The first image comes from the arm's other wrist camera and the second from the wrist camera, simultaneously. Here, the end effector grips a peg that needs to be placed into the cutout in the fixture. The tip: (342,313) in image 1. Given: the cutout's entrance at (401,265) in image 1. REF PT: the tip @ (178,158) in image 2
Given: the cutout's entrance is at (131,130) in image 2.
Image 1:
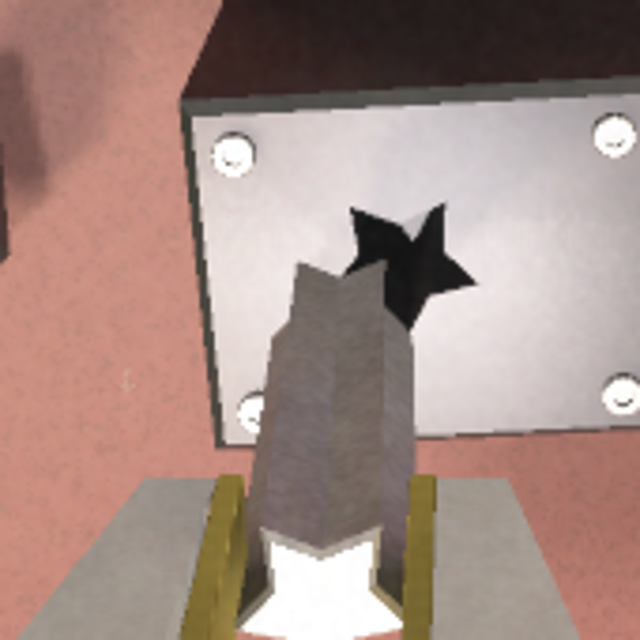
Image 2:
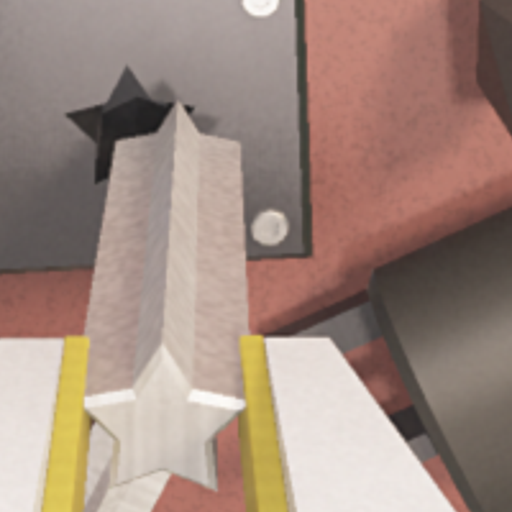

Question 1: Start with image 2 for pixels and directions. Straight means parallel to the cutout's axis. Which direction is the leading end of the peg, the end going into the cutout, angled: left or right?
right
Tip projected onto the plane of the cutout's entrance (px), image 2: (177,125)
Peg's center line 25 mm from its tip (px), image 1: (334,427)
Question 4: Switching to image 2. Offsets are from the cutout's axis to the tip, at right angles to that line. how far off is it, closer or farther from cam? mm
closer, 0.7 mm
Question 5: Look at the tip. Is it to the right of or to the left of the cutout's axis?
Right
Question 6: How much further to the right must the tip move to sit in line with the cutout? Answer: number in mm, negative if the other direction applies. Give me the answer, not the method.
-5.6
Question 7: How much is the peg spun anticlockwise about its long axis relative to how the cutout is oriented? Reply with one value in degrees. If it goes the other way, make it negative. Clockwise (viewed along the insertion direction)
-3.1
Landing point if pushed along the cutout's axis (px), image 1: (348,269)
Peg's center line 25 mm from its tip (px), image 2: (172,260)
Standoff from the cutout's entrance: 10.7 mm
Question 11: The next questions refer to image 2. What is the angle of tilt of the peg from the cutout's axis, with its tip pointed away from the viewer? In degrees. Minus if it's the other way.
-2.0
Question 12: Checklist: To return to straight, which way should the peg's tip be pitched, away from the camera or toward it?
The tip should be pitched 2.0° away from the camera.
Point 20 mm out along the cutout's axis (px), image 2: (127,195)
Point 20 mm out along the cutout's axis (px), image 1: (395,350)
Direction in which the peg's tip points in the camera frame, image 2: [0.03, -0.30, 0.95]
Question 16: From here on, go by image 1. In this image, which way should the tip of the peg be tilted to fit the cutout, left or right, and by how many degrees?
Right, 1.8 degrees
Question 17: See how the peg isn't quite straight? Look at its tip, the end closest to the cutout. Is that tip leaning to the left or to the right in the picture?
Left
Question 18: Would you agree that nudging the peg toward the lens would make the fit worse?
No
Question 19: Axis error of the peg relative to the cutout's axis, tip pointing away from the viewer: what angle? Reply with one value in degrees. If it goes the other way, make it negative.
2.2
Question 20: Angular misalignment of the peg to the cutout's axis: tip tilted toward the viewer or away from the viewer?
Away
